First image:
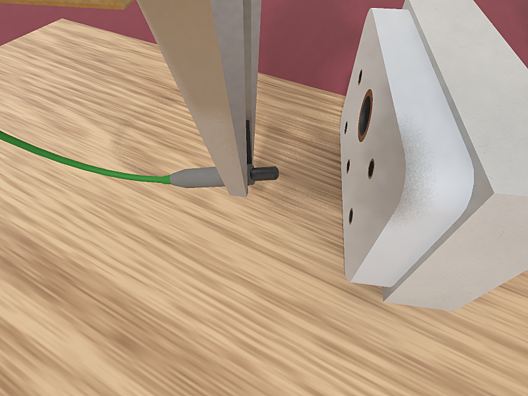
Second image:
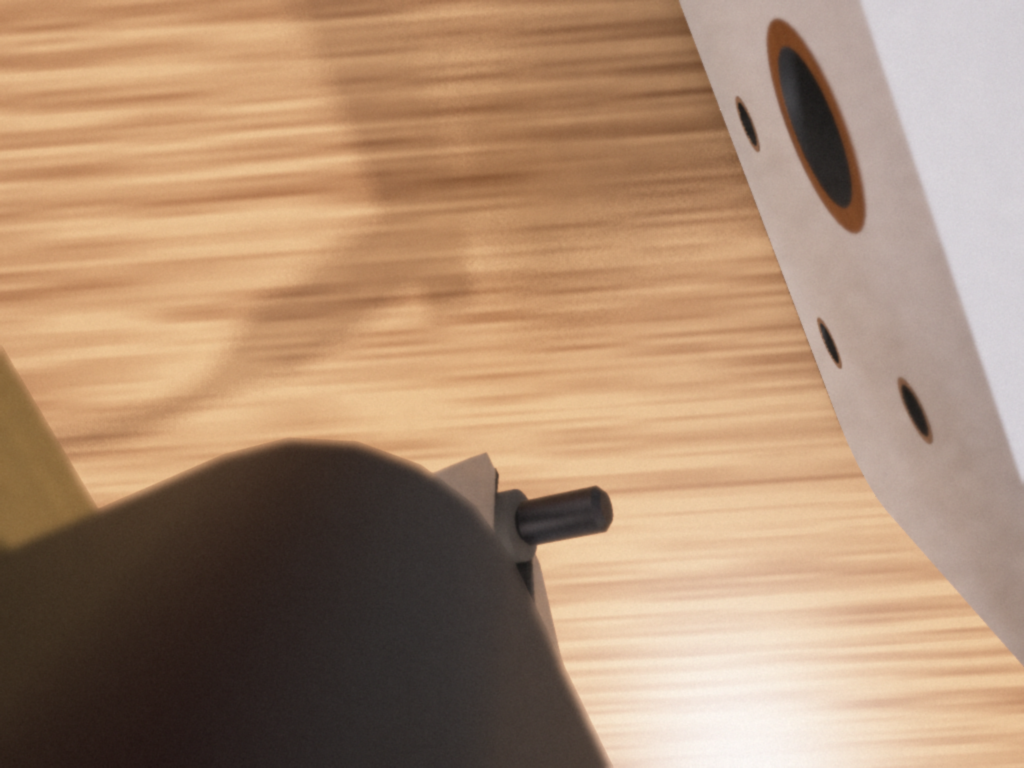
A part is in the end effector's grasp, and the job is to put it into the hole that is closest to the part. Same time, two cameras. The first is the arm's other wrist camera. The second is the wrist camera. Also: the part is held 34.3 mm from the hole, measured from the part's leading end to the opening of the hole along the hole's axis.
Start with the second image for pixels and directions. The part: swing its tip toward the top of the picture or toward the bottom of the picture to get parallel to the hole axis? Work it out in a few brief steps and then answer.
Tip at (606, 507)
10 mm back along its center line: (529, 523)
If it were straight, that would be at (527, 539)
The difference has a component of 15.1 px toward the top of the picture
At about 8.55 px/mm, that's 15.1 / 8.55 = 1.8 mm
Its rear end leans asin(1.8 / 10) = 10° that way, so its tip points toward the bottom of the picture
Final answer: Up
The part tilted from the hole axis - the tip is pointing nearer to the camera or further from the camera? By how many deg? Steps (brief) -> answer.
If it were straight, the part would be seen about 95° from end-on
It's seen about 110° from end-on
Its rear end leans 110 - 95 = 15° further from the camera, so its tip points nearer to the camera
Final answer: 15° nearer
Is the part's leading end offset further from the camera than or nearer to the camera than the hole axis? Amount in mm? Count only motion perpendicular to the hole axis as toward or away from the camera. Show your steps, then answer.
The second image: tip at (606, 507), hole at (915, 410)
The first image: tip at (277, 172), hole at (371, 168)
Let g be the gap along the axis, d the offset away from the second image's camera, and s the offset downward in the second image
s ≈ -2.7 mm
In the second image it looks 34.9 mm out along the axis: 0.98 g + 0.21 d = 34.9
In the first image it looks 5.1 mm across the axis (down is positive): 0.93 d + 0.38 s = 5.1
Solving: g = 34.2 mm, d = 6.6 mm
Final answer: 6.6 mm further
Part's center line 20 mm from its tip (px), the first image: (232, 175)
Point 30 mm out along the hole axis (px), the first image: (289, 161)
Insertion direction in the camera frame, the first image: [0.99, 0.11, -0.08]
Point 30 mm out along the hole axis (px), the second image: (647, 517)
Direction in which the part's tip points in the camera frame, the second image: [0.89, -0.23, -0.39]
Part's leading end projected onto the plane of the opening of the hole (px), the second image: (891, 392)
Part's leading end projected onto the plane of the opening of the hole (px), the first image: (365, 181)
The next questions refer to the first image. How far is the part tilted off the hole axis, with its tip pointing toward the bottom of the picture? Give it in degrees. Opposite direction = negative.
-9
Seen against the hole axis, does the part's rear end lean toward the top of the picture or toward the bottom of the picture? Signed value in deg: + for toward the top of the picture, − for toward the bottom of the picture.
-9
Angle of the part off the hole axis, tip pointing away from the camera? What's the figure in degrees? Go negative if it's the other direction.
-15
